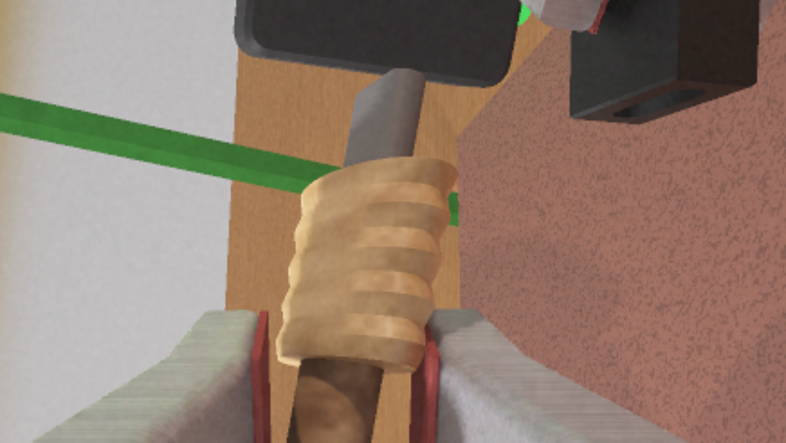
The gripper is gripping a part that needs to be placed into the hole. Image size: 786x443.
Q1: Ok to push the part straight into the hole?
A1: No. Tilt the part's back end 9° to the right and 7° away from the viewer, pivoting on its tip. Move the part 28.2 mm to the right and 17.0 mm away from the viewer. Then slide it straight in.
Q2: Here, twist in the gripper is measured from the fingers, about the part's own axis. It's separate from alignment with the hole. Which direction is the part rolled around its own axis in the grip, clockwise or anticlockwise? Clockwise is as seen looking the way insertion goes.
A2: Clockwise
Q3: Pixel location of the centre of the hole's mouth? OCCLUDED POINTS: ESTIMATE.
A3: (656, 104)
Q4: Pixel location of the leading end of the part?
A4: (389, 86)
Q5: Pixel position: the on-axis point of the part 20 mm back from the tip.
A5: (356, 277)
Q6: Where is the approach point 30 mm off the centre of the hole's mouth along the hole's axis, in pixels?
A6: (648, 369)
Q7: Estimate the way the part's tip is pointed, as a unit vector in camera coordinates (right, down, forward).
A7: [0.17, -0.98, -0.03]
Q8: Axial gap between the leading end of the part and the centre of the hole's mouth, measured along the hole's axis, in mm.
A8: 0.6 mm
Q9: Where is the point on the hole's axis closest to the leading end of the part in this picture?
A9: (656, 109)
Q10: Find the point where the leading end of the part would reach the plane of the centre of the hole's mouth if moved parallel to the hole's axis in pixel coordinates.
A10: (389, 81)
